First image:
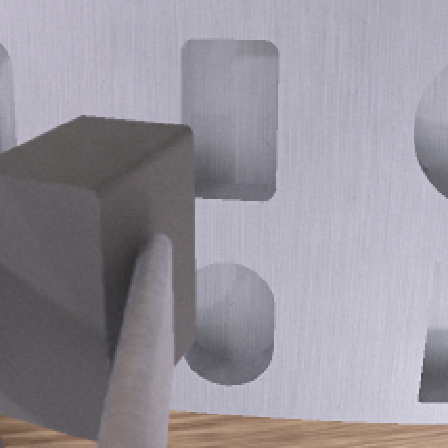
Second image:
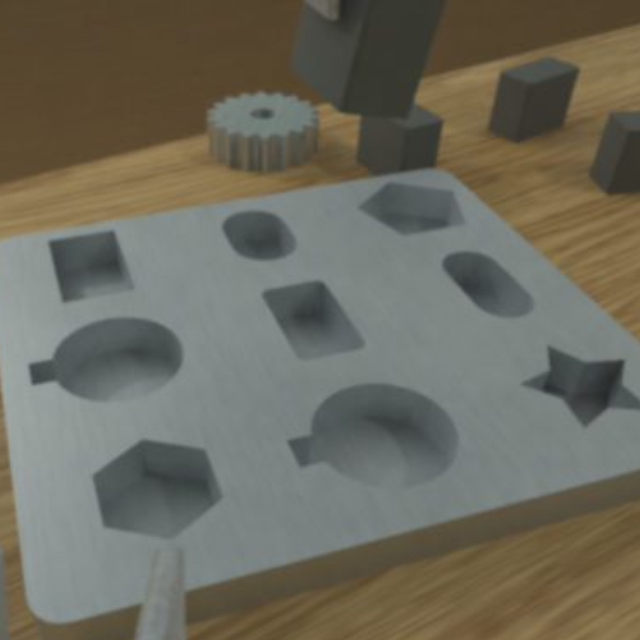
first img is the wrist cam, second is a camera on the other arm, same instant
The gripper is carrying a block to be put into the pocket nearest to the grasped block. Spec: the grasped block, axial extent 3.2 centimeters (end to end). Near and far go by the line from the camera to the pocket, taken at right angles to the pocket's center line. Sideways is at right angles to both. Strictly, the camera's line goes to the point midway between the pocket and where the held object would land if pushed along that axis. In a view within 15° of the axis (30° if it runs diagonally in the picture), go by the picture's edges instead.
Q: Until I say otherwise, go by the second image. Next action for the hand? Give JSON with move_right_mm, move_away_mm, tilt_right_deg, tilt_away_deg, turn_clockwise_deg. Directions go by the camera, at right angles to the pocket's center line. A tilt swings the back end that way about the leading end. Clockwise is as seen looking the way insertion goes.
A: {"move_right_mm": -5.2, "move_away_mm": -2.0, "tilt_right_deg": -11, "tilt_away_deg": -6, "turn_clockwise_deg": 0}
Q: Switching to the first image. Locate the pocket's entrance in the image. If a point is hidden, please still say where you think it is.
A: (228, 121)
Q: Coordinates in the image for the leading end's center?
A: (136, 232)
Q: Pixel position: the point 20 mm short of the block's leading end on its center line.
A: (78, 280)
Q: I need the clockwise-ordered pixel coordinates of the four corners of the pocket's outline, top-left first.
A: (180, 38), (278, 40), (275, 202), (181, 197)
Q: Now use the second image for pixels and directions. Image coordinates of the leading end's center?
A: (346, 91)
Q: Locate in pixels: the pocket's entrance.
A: (311, 317)
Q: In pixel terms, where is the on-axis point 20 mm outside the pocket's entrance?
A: (315, 270)
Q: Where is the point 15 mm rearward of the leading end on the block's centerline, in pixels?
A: (361, 34)
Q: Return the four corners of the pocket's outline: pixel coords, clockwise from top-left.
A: (259, 291), (322, 279), (369, 347), (299, 362)
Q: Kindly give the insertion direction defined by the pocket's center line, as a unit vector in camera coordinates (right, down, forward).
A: [0.02, 0.72, 0.70]
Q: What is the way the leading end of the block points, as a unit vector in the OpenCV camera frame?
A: [-0.18, 0.76, 0.63]
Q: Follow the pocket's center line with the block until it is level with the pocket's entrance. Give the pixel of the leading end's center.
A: (326, 315)
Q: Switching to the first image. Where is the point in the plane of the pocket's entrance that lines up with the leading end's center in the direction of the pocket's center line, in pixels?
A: (207, 119)
